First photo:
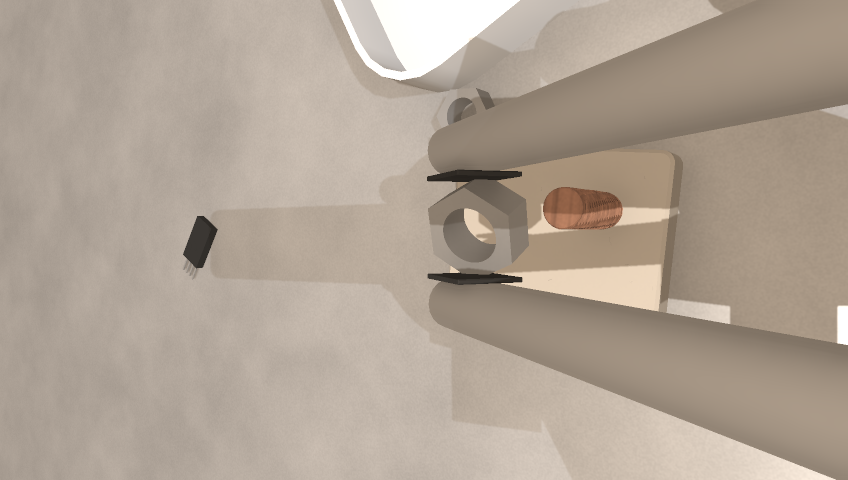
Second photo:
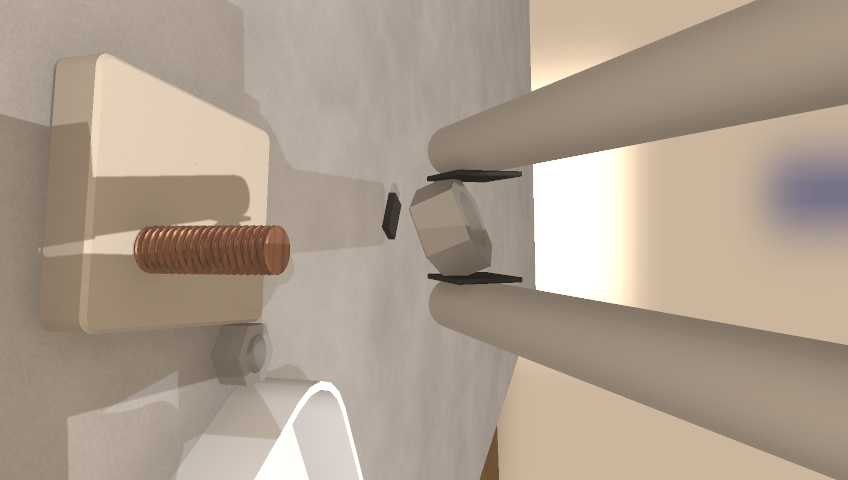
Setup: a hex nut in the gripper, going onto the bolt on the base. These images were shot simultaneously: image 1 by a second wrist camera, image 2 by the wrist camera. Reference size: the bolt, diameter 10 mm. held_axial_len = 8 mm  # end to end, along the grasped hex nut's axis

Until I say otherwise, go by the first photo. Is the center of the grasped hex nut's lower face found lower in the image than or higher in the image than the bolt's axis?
lower

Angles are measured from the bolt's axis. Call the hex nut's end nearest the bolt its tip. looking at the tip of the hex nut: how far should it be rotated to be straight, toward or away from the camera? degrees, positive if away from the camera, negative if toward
-3°

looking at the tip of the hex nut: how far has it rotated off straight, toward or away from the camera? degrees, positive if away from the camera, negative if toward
+3°

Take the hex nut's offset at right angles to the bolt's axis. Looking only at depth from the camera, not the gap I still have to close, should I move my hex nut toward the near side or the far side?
Toward the near side.

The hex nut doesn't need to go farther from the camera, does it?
No, it doesn't.

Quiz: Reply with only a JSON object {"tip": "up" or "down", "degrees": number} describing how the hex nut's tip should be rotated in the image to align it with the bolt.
{"tip": "down", "degrees": 22}
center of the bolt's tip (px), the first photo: [562, 208]
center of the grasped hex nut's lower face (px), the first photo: [488, 218]
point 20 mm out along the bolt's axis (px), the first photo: [524, 206]
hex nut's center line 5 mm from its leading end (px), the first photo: [477, 228]
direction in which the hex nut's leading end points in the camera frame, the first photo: [0.50, -0.39, 0.77]
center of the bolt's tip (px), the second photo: [279, 250]
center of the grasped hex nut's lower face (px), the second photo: [431, 236]
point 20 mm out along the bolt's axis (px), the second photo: [376, 250]
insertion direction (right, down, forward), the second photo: [-0.96, 0.00, 0.27]
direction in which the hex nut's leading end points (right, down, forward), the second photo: [-0.88, 0.37, 0.28]
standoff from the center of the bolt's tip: 2.98 cm
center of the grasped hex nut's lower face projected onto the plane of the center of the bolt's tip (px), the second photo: [285, 236]
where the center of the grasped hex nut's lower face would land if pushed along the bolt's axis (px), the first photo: [550, 219]
